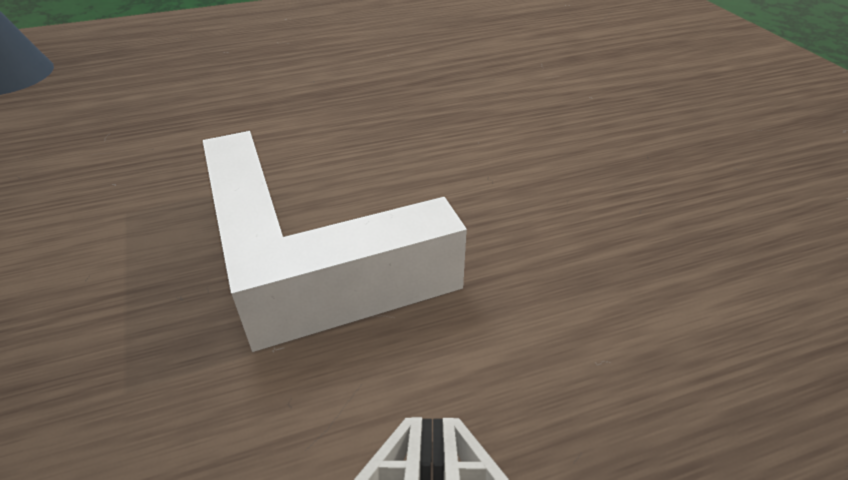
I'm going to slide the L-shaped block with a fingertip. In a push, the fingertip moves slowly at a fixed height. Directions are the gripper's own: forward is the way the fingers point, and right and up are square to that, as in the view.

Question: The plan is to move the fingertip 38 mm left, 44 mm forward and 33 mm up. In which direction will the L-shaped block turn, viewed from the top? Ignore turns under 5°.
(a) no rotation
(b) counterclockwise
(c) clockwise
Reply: a

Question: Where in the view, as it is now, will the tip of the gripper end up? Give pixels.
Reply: (314, 264)

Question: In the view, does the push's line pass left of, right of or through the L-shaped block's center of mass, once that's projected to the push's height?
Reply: Through it
